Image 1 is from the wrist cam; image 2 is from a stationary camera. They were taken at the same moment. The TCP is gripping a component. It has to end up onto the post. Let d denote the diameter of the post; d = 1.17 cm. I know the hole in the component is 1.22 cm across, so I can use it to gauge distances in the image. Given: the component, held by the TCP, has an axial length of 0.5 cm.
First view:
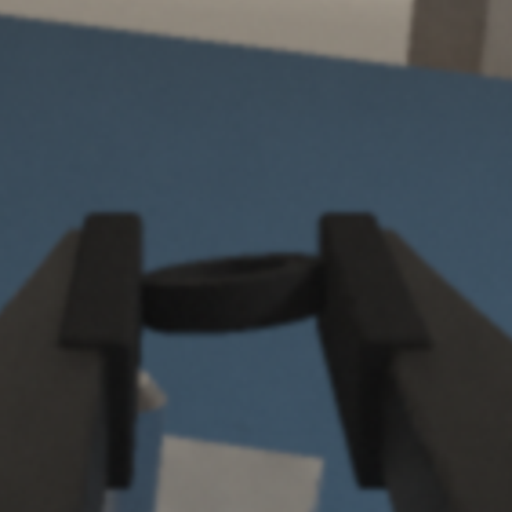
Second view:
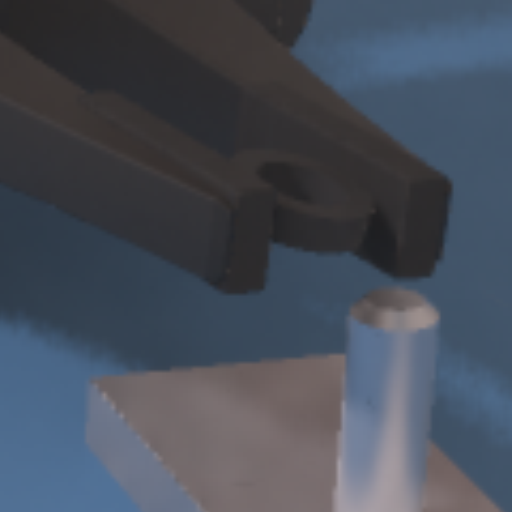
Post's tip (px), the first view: (114, 376)
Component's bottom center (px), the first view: (235, 316)
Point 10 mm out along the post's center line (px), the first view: (121, 288)
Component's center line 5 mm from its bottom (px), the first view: (230, 269)
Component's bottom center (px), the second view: (289, 219)
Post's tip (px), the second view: (395, 299)
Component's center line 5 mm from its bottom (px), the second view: (301, 184)
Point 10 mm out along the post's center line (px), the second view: (401, 226)
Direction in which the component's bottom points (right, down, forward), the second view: [-0.27, 0.86, 0.43]
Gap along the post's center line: 10.2 mm
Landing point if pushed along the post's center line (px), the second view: (284, 293)
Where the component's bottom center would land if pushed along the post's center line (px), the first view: (227, 410)

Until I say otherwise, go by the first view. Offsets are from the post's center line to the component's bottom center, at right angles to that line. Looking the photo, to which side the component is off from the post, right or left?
Right

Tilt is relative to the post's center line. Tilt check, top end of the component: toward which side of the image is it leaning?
Left

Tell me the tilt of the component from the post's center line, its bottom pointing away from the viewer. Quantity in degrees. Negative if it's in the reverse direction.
-8

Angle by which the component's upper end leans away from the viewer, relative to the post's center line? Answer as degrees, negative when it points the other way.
8

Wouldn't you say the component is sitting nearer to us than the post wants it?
Yes

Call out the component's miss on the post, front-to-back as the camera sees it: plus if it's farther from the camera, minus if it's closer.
-7.2 mm
